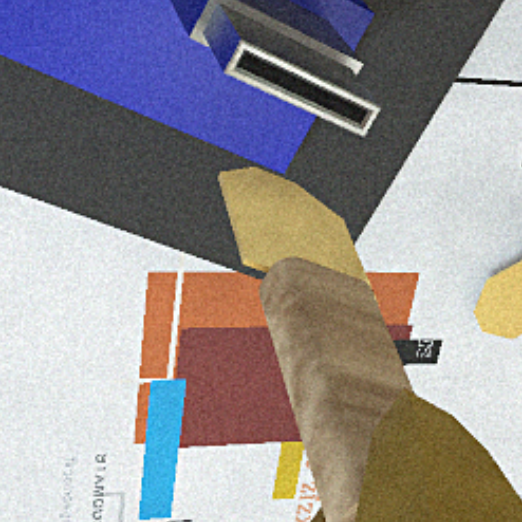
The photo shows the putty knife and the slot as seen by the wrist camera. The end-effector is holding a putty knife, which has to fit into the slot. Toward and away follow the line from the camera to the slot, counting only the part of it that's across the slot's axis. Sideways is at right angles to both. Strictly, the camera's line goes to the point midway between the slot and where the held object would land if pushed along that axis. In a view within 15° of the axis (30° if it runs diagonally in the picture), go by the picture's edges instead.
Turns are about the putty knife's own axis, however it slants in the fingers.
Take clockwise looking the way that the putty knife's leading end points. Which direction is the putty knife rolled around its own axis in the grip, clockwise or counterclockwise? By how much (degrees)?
Counterclockwise, 2.0 degrees
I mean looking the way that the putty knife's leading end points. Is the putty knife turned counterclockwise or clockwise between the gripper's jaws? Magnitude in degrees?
Counterclockwise, 2.0 degrees
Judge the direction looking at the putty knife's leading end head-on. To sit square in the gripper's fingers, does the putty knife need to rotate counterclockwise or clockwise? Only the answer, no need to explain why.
Counterclockwise
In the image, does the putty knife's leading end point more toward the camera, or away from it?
Away
